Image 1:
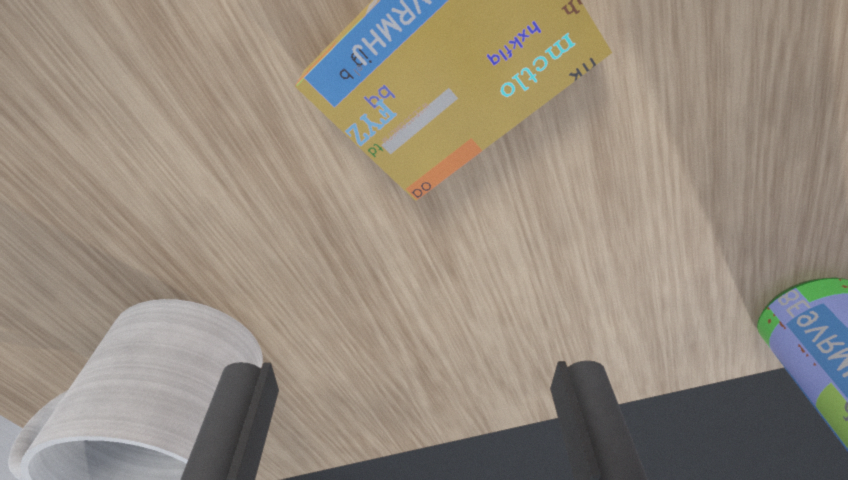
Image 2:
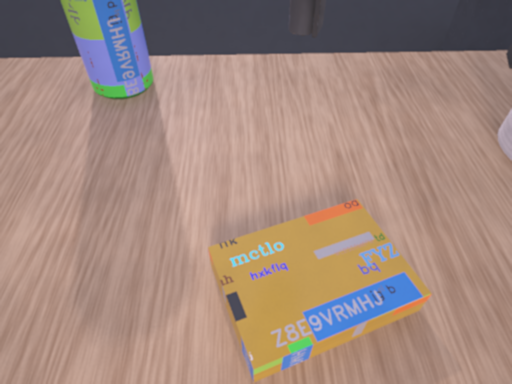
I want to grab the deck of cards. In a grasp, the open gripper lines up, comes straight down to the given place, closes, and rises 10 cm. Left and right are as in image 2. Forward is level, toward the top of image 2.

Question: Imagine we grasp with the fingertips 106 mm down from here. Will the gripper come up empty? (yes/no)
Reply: yes
